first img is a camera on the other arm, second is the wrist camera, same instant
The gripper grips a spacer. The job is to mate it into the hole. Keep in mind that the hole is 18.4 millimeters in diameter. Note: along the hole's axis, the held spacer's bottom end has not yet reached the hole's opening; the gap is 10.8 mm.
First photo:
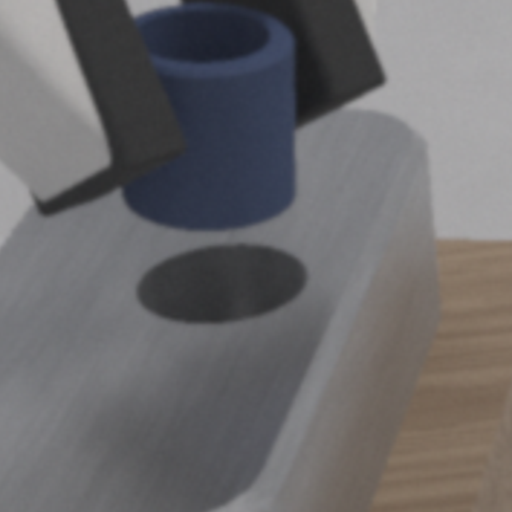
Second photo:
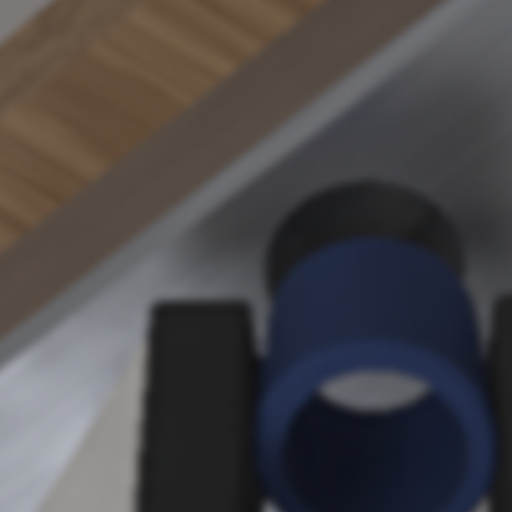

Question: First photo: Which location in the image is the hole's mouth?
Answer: [222, 282]
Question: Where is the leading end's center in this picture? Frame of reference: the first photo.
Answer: [209, 191]
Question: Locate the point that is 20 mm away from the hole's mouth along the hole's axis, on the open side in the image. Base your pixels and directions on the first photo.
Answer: [198, 110]
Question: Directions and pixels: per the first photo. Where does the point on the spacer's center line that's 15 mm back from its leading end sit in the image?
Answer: [203, 57]
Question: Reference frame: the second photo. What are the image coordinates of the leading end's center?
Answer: [372, 337]
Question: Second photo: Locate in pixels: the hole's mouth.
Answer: [365, 271]
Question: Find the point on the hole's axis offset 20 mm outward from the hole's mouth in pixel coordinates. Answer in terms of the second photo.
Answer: [380, 403]
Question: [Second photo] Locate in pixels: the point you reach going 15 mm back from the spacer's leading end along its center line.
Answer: [374, 437]
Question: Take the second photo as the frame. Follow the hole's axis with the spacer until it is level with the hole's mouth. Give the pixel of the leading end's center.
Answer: [365, 271]
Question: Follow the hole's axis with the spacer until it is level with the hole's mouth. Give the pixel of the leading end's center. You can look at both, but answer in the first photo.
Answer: [222, 282]
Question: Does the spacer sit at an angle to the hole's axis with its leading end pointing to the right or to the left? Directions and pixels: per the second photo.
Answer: right
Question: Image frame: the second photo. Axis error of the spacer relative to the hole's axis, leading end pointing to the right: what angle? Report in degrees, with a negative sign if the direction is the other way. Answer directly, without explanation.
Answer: 2.7
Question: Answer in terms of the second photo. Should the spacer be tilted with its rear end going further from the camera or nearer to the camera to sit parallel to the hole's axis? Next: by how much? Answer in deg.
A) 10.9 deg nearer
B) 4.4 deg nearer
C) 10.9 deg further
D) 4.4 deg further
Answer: D
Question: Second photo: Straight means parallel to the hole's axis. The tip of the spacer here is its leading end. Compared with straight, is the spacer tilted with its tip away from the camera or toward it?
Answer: It's tilted with its tip away from the camera.
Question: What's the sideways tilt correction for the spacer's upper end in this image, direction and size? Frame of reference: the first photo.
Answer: Left, 4.9°
